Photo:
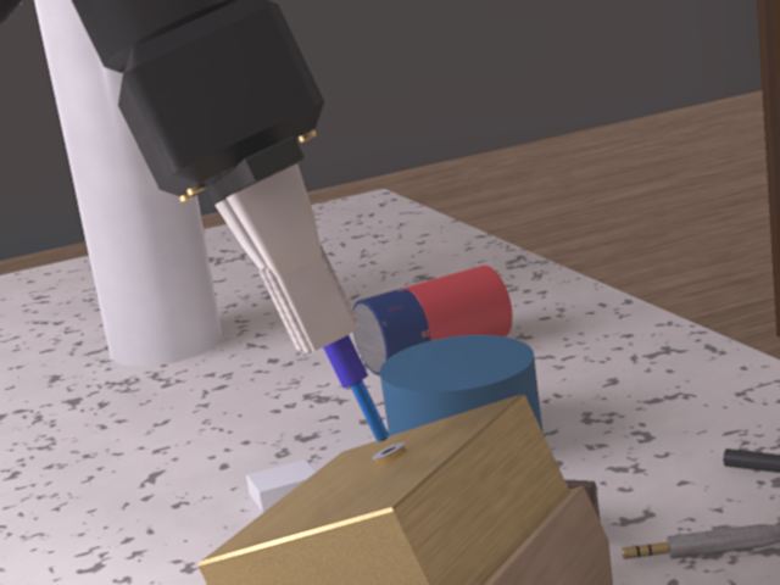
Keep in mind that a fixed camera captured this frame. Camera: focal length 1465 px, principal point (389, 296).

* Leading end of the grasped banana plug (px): (383, 439)
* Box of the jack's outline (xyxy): [381, 446, 396, 454]
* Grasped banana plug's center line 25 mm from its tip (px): (344, 358)
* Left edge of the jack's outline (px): (381, 454)
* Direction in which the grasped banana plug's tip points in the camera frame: [0.43, 0.90, 0.10]
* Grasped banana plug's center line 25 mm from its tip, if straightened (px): (344, 358)
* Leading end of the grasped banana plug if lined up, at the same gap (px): (383, 439)
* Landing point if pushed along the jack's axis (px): (389, 450)
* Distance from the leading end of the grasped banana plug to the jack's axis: 0.1 mm
